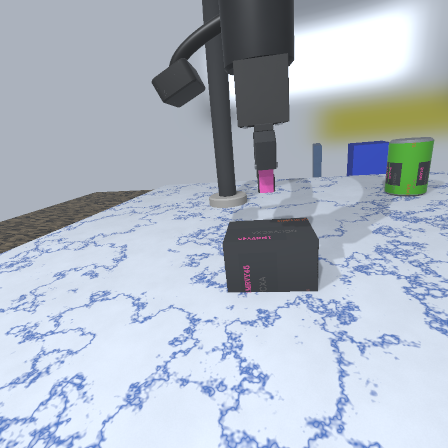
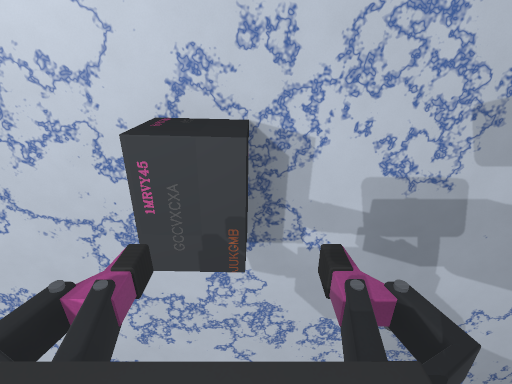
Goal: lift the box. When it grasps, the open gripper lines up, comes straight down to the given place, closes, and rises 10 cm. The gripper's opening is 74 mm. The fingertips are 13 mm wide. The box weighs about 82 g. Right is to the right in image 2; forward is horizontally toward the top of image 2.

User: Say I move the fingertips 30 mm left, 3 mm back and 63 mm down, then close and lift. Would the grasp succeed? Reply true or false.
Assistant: true
